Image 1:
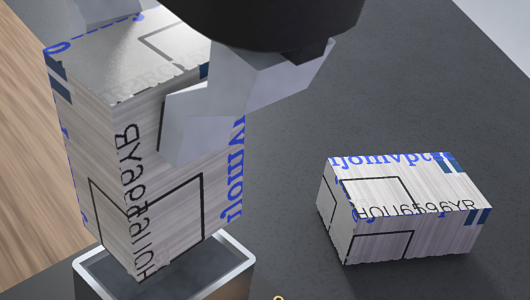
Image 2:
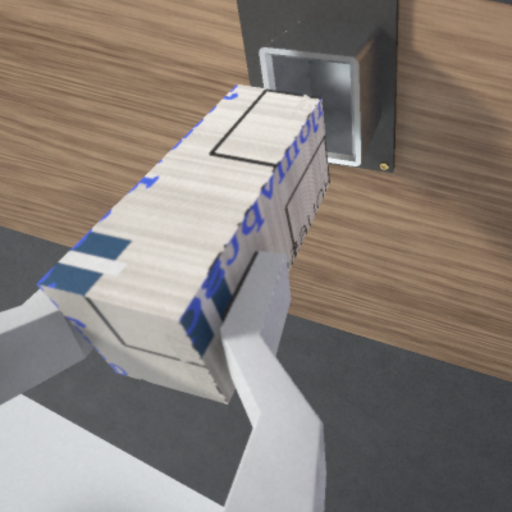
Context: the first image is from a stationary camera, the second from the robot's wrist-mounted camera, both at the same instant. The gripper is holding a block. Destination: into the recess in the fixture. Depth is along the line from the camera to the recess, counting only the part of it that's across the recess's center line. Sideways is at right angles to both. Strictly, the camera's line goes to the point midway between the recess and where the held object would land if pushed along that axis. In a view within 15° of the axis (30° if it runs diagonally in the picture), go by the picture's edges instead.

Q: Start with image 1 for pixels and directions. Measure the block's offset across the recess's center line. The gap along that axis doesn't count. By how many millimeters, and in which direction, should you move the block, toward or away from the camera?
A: 1.5 mm toward the camera

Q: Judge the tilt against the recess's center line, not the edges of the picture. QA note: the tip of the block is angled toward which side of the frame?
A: Right

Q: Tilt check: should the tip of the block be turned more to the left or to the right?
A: left

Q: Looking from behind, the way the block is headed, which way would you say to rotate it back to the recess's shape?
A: Counterclockwise.

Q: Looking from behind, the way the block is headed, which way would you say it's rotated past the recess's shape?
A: Clockwise.

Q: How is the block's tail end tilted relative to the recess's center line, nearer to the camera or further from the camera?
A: nearer
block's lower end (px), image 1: (164, 220)
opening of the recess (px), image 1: (166, 260)
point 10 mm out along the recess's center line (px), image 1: (167, 243)
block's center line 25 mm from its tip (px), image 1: (159, 174)
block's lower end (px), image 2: (286, 136)
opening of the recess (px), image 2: (312, 110)
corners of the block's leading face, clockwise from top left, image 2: (237, 84), (321, 97), (330, 182), (258, 169)
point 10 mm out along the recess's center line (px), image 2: (303, 121)
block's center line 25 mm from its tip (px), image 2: (255, 182)
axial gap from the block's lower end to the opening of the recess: 21.3 mm
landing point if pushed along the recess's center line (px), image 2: (307, 110)
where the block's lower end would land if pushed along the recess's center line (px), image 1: (162, 258)

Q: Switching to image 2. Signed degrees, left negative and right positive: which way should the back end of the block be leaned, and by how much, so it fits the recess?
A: -3.8°

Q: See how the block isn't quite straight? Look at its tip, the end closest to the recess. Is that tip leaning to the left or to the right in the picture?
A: Left
